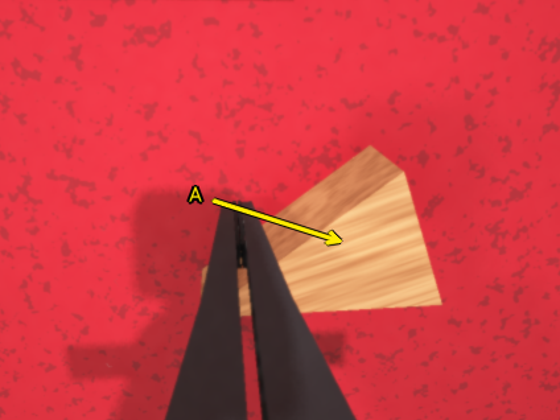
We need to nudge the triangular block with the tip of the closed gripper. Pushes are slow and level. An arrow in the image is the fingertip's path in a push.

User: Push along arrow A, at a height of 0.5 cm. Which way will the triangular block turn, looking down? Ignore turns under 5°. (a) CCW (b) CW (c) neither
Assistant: a
